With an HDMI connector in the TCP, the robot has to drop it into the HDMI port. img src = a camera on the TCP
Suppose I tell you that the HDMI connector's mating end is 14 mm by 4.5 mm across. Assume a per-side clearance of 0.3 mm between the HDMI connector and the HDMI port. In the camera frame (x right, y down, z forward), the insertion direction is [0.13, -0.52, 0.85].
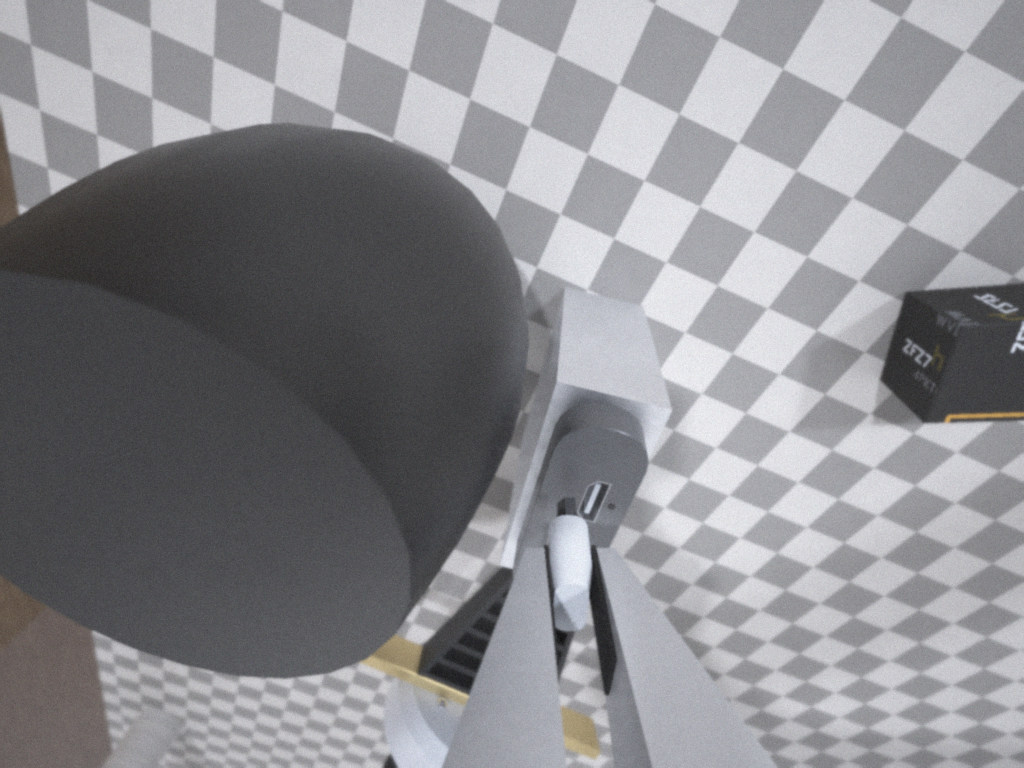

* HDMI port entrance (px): [592, 501]
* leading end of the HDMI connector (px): [564, 517]
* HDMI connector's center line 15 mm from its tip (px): [567, 563]
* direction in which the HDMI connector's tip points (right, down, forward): [0.06, -0.48, 0.87]
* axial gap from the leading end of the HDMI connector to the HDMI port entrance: 7.5 mm
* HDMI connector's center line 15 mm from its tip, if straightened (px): [562, 565]
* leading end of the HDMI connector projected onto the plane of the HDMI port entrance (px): [565, 496]
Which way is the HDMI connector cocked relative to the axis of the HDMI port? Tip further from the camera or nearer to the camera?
further
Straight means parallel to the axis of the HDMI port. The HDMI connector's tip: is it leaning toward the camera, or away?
away
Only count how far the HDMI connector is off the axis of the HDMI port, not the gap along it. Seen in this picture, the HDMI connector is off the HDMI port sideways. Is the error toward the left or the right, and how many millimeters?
Toward the left, 7.3 mm
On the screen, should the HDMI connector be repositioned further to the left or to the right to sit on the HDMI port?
It should be repositioned further to the right.
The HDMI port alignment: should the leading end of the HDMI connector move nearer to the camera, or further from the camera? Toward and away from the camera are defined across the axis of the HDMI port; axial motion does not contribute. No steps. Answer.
further
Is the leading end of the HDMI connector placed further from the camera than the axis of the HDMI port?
no
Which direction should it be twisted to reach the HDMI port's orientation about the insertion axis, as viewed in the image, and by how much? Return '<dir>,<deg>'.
clockwise,12
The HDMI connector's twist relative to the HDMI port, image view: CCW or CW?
CCW
